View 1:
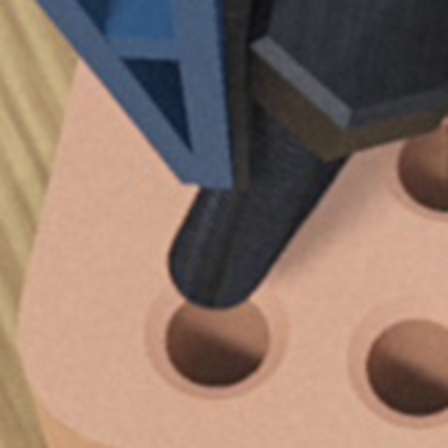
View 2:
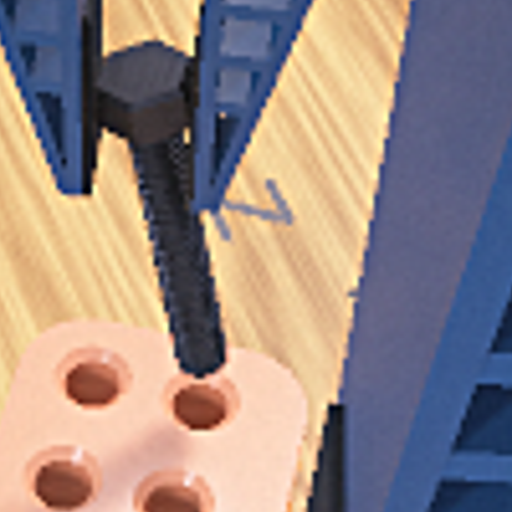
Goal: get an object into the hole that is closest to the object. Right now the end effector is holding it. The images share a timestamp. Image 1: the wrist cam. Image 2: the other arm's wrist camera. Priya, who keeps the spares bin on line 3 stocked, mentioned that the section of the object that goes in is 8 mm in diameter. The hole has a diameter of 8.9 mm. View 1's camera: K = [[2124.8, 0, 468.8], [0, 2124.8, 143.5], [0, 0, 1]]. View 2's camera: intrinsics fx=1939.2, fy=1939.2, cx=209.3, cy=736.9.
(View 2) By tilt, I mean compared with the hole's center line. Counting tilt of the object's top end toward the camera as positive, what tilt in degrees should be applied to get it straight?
7°

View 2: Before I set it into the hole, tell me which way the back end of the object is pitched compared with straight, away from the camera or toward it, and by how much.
Away from the camera by 7°

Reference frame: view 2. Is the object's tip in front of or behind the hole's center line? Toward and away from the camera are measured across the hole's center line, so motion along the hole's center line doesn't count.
In front

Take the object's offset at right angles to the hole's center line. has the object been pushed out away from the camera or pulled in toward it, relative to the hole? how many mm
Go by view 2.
pulled in toward the camera, 1.0 mm

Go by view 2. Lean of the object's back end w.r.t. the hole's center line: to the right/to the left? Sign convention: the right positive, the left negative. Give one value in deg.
-12

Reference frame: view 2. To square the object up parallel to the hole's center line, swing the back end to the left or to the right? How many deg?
12° right

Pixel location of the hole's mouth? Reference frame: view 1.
(216, 331)

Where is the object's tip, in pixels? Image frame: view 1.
(214, 264)

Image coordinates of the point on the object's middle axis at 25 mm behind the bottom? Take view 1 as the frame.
(277, 162)

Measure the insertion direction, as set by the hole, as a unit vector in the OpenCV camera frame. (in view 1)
[-0.07, 0.45, 0.89]

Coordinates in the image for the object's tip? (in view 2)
(203, 360)

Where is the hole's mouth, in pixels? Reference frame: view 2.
(200, 400)

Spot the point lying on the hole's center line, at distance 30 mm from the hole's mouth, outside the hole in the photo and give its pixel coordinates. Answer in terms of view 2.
(211, 273)

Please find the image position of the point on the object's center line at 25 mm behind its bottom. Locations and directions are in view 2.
(176, 231)

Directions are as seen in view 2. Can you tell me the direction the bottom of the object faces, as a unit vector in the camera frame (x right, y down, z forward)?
[0.15, 0.55, 0.82]

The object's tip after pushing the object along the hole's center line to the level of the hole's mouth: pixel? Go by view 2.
(199, 406)

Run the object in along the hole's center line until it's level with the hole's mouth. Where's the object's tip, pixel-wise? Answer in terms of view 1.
(219, 320)

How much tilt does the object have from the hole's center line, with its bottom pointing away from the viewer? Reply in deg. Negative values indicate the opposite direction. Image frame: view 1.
8
